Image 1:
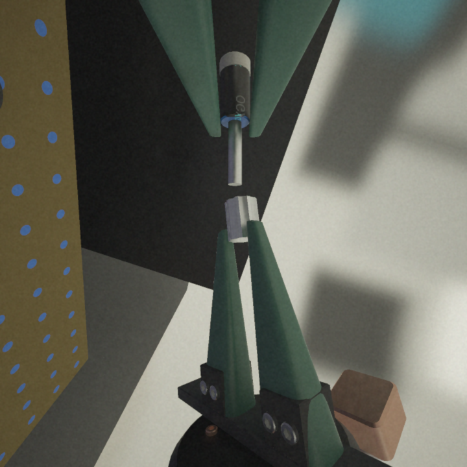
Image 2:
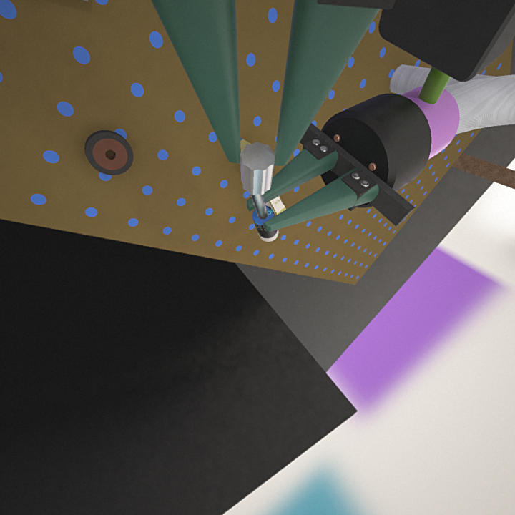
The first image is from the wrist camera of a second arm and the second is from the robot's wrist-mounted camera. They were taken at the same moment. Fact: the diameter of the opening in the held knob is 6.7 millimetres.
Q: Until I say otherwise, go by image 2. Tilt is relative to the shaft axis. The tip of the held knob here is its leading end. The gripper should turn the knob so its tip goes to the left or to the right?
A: So the tip goes to the right.
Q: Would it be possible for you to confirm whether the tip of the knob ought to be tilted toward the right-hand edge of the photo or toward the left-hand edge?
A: It ought to be tilted toward the right-hand edge.
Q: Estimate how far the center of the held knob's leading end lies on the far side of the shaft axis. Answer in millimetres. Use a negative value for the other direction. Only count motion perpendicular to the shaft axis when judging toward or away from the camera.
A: -2.2
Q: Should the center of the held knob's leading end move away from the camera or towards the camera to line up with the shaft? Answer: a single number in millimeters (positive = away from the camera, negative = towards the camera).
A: 2.2
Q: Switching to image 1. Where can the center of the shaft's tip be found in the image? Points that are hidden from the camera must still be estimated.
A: (234, 184)
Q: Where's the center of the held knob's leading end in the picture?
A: (240, 201)
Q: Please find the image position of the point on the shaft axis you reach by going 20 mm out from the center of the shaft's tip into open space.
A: (234, 226)
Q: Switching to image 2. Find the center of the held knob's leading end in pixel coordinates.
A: (256, 182)
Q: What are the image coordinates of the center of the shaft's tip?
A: (254, 189)
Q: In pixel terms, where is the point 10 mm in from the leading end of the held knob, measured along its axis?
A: (257, 169)
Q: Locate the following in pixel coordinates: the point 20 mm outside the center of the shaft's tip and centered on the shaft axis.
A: (246, 164)
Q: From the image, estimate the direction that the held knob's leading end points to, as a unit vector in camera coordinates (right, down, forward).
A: [-0.05, 0.33, 0.94]
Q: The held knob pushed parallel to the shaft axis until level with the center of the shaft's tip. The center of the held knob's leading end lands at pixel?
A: (259, 191)
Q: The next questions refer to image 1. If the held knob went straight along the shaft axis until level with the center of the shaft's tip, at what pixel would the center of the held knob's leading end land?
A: (240, 183)
